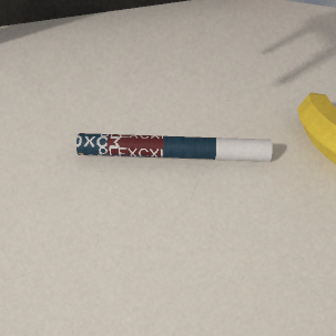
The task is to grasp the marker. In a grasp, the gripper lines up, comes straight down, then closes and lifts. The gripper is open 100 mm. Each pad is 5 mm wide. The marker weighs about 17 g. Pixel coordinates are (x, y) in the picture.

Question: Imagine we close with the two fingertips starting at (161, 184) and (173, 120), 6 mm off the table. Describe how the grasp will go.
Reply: It's held firmly, and lifts cleanly.
